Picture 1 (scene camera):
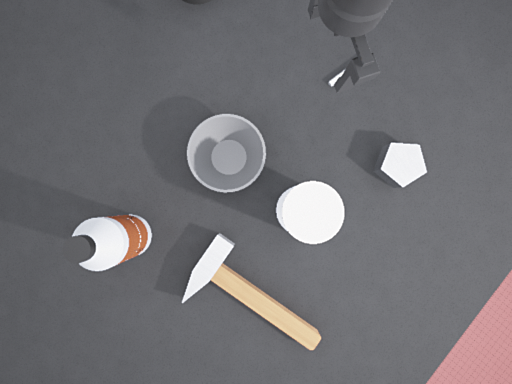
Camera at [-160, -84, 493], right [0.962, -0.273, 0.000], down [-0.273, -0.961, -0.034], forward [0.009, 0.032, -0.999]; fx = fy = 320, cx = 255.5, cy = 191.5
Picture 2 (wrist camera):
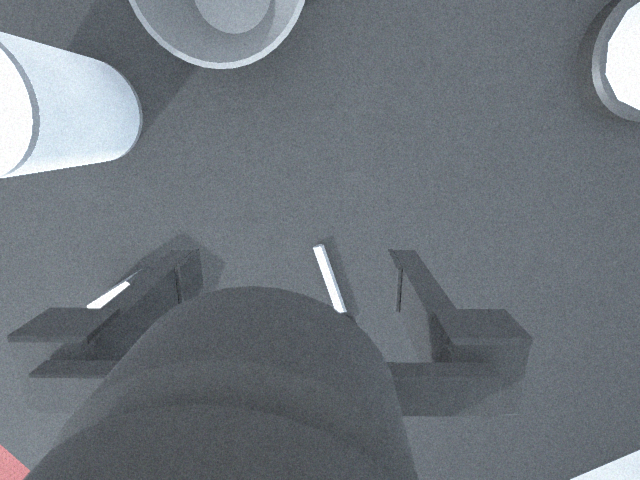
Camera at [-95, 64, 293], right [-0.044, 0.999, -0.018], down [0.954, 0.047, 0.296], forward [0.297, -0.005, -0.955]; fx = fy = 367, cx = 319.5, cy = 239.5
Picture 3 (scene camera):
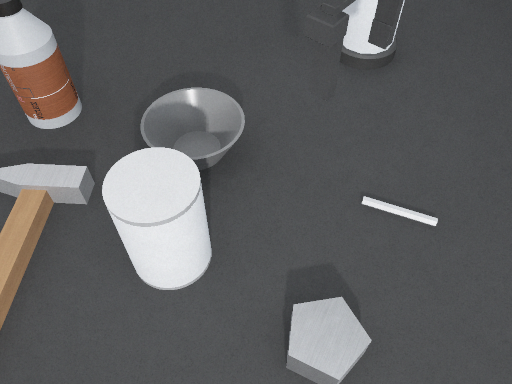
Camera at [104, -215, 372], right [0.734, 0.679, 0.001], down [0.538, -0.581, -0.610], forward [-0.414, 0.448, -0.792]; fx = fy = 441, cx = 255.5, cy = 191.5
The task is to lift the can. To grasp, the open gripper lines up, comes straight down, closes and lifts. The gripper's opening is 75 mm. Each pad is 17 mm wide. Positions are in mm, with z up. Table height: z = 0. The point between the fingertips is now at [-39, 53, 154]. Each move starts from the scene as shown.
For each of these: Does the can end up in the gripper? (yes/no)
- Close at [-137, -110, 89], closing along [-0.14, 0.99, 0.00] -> no
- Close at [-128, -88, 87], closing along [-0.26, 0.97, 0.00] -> no
